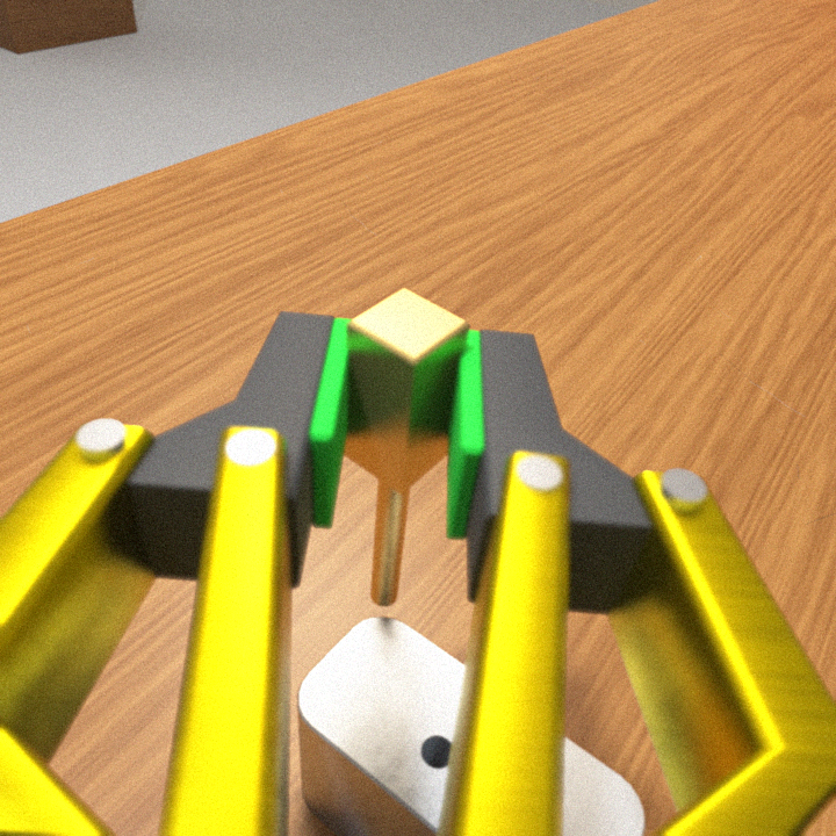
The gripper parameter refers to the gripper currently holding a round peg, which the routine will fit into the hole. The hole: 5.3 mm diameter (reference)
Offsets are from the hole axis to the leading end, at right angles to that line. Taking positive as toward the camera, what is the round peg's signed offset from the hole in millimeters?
-27 mm
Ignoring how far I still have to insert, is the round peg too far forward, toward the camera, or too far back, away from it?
It's too far back.
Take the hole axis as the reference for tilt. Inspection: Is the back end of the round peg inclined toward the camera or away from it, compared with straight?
The back end is inclined 3° toward the camera.
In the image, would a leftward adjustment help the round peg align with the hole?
No
